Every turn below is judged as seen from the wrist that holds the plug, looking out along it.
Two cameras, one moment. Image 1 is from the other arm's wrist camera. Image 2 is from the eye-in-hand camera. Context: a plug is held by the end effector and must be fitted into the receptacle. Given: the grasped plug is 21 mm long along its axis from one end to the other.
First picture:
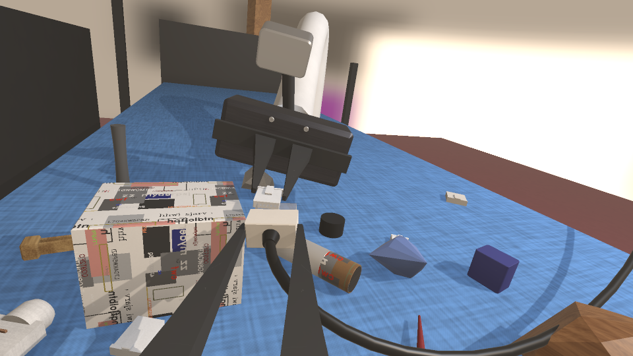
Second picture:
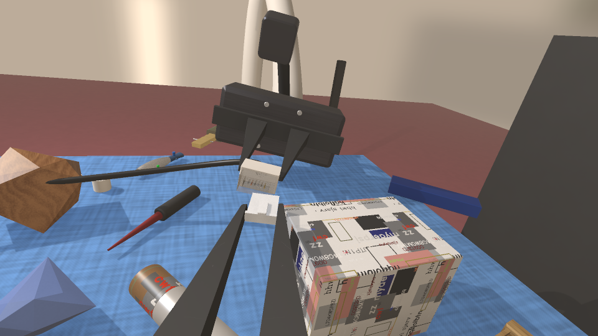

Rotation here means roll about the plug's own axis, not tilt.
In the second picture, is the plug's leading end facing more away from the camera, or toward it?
Away

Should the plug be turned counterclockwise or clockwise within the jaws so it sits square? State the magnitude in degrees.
Counterclockwise, 9.1°

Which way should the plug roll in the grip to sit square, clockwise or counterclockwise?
Counterclockwise
